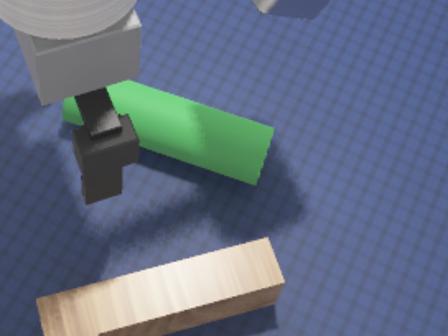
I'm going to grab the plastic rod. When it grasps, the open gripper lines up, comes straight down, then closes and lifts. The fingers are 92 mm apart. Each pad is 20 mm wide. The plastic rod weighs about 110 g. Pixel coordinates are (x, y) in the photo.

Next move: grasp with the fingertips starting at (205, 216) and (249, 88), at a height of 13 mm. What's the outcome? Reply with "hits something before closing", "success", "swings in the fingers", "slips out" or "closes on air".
success
